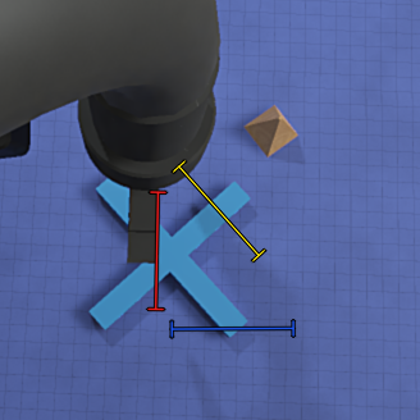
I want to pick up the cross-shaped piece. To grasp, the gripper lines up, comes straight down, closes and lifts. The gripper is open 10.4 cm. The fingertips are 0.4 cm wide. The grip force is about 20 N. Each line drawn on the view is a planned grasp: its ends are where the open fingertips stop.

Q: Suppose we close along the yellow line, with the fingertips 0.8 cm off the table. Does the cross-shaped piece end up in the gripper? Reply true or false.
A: true
